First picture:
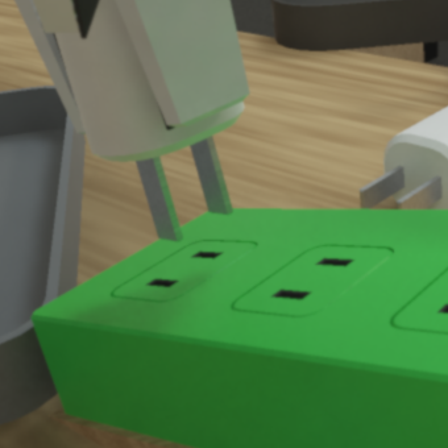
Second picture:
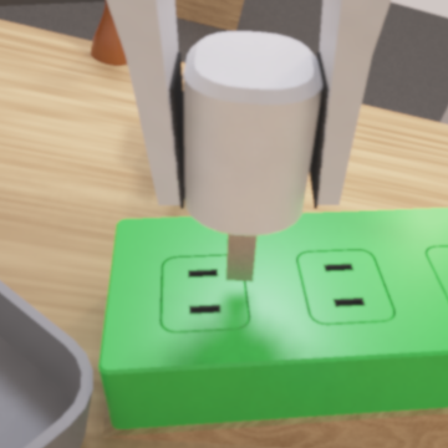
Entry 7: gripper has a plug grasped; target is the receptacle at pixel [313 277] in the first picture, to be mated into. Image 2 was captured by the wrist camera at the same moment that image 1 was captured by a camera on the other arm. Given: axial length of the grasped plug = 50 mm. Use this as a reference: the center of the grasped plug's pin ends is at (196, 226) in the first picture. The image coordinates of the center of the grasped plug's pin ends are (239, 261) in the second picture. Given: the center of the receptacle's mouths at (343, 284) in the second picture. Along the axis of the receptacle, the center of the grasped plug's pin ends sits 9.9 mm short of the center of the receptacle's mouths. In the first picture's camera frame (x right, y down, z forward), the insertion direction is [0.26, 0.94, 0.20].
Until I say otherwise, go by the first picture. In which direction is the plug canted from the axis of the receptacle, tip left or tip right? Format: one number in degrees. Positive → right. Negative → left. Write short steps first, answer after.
Tip at (196, 226)
10 mm back along its center line: (183, 179)
If it were straight, that would be at (182, 179)
The difference has a component of 1.3 px right
At about 5.23 px/mm, that's 1.3 / 5.23 = 0.2 mm
Its tail end leans asin(0.2 / 10) = 1° that way, so its tip points left
So: -1

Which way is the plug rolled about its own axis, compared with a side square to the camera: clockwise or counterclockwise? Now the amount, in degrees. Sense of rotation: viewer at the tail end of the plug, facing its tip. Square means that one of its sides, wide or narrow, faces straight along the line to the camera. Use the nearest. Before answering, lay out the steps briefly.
Across its tip, its midline runs from (168, 241) to (224, 211)
Square to the camera, that would run from (161, 237) to (231, 215)
So it's rolled about 33° counterclockwise
So: Counterclockwise, 33°

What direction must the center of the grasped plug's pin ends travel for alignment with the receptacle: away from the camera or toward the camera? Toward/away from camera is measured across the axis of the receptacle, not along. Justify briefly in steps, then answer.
The first picture: tip at (196, 226), receptacle at (313, 277)
The second picture: tip at (239, 261), receptacle at (343, 284)
Let g be the gap along the axis, d the offset away from the first picture's camera, and s the offset to the right in the first picture
s ≈ -18.0 mm
In the first picture it looks 16.2 mm out along the axis: 0.93 g + 0.37 d + 0.02 s = 16.2
In the second picture it looks -25.2 mm across the axis (right is positive): -0.94 d + 0.35 s = -25.2
Solving: g = 9.8 mm, d = 20.1 mm
So: Toward

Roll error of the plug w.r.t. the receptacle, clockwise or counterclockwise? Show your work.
Across its tip, its midline runs from (168, 241) to (224, 211)
Matched to the receptacle, that would run from (170, 241) to (222, 211)
So it's rolled about 5° clockwise
So: Clockwise
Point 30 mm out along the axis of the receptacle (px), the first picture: (268, 121)
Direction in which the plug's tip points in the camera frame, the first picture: [0.23, 0.95, 0.22]
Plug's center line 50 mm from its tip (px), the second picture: (254, 59)
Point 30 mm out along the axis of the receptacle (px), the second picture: (362, 187)
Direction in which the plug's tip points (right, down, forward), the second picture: [-0.06, 0.76, 0.65]
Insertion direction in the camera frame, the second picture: [-0.03, 0.75, 0.66]
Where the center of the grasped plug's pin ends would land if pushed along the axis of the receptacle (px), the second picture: (238, 290)
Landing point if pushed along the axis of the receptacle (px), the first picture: (211, 271)
